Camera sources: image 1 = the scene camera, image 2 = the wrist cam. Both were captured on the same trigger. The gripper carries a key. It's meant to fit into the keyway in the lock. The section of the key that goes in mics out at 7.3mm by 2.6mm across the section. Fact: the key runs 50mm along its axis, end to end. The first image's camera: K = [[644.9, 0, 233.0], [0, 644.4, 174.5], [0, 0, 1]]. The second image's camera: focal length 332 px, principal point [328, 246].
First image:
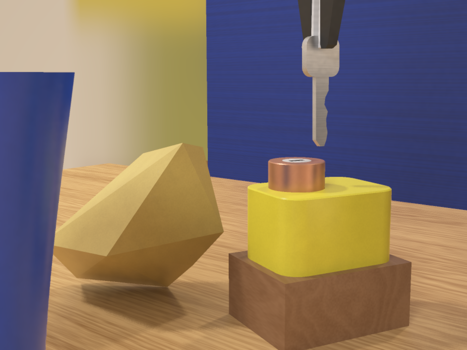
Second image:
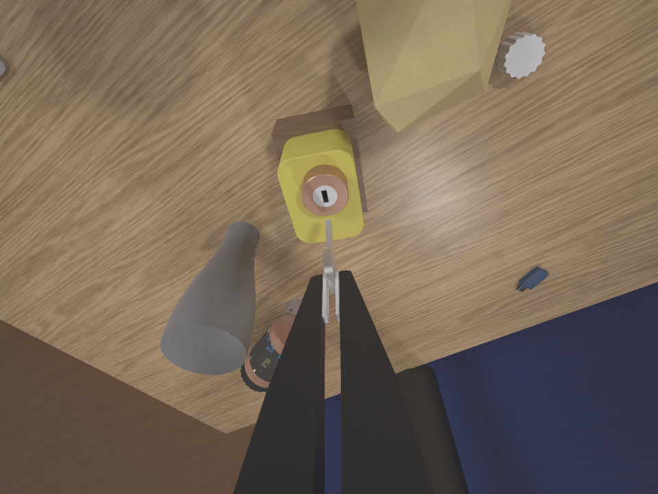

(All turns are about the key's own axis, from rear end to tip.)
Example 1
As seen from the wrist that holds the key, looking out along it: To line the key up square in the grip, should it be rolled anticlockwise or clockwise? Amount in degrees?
0°
